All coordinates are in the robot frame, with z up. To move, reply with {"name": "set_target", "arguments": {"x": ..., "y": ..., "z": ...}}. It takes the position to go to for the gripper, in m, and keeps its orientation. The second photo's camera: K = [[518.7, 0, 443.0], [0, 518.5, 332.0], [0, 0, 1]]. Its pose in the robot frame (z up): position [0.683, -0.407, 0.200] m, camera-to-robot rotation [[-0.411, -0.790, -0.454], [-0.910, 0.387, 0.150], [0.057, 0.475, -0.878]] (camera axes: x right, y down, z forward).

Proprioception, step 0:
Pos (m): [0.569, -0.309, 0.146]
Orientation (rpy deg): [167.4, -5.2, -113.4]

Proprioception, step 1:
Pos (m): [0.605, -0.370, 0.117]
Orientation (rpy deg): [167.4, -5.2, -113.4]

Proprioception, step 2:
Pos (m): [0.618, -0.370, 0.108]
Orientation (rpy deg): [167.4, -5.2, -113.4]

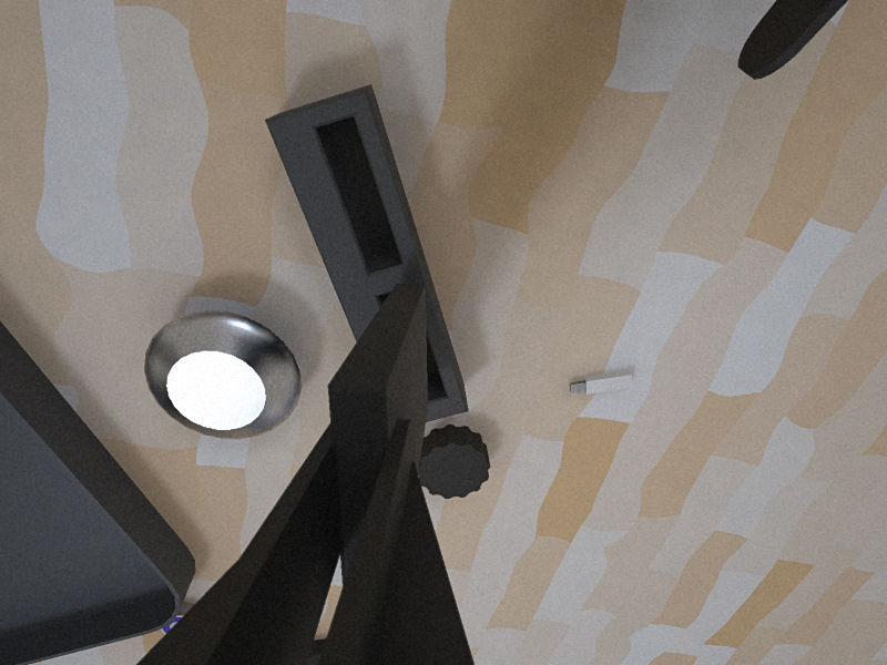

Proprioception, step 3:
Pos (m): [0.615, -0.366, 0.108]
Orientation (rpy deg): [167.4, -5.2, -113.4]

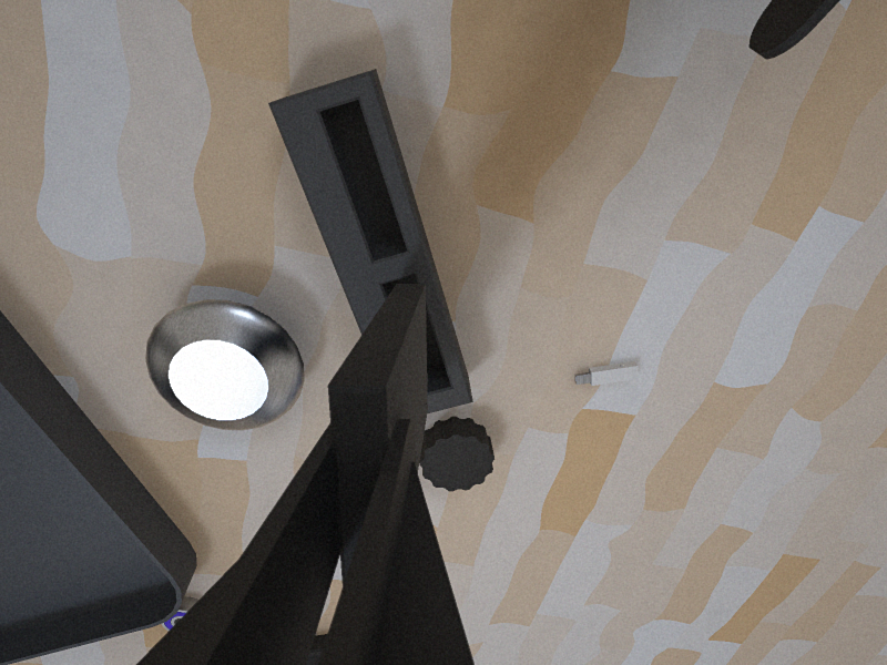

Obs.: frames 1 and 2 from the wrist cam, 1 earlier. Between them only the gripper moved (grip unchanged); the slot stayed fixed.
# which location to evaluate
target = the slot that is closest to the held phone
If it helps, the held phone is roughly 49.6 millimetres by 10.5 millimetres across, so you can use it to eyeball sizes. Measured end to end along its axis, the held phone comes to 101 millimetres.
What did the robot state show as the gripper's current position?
[0.615, -0.366, 0.108]

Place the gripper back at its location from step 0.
{"name": "set_target", "arguments": {"x": 0.569, "y": -0.309, "z": 0.146}}

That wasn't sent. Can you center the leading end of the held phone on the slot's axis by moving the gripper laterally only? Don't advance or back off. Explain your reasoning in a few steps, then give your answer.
Now at [0.615, -0.366, 0.108]
Move by [-0.002, -0.002, 0.000]
x: 0.615 - 0.002 = 0.613
y: -0.366 - 0.002 = -0.368
z: 0.108 + 0.000 = 0.108
Answer: {"name": "set_target", "arguments": {"x": 0.613, "y": -0.368, "z": 0.108}}

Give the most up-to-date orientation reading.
[167.4, -5.2, -113.4]
